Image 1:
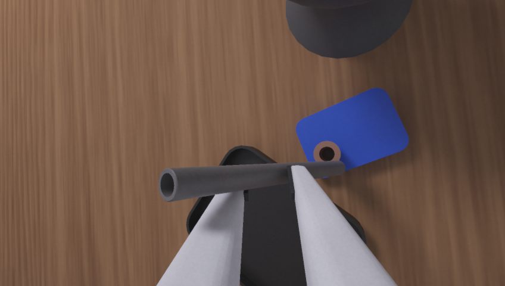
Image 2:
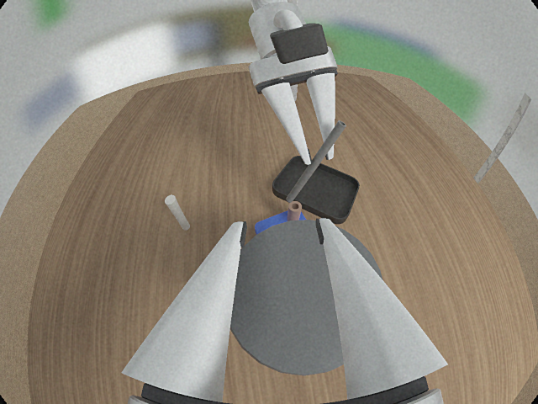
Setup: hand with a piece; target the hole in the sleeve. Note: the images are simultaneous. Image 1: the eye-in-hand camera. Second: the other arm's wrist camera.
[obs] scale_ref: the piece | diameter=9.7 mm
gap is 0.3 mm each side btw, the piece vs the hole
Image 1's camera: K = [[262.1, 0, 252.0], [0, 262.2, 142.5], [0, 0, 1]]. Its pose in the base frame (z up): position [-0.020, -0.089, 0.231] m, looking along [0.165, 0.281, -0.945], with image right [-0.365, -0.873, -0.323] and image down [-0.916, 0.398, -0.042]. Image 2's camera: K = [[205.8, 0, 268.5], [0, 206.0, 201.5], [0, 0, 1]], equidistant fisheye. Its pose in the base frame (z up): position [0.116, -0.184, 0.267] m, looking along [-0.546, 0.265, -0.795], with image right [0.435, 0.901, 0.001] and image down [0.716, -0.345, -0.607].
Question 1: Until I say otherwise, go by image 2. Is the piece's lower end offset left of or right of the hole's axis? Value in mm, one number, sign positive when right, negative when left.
-9.4

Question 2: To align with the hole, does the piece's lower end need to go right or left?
right

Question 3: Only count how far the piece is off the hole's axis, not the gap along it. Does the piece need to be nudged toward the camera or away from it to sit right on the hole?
Toward it

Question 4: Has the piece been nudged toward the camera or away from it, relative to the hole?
Away from it

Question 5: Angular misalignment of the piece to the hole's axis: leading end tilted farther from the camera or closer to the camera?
closer

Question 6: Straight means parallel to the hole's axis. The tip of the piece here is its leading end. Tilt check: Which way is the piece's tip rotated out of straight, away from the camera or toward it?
The tip is rotated 5° toward the camera.

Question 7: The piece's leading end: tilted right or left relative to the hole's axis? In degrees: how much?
left, 20 deg

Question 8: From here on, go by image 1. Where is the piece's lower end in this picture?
[338, 167]

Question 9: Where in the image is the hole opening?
[326, 154]

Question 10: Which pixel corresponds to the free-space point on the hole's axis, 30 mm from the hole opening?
[323, 153]

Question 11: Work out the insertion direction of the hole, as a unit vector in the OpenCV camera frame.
[0.32, 0.04, 0.95]

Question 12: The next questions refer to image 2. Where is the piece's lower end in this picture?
[289, 199]

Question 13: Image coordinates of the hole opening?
[295, 206]

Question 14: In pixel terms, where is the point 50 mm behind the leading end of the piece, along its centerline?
[306, 175]

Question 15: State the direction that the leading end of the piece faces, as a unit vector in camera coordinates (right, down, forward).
[-0.35, 0.58, 0.73]

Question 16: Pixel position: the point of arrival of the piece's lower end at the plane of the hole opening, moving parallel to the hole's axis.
[289, 201]

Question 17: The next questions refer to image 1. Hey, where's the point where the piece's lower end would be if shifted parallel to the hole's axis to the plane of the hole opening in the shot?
[338, 167]
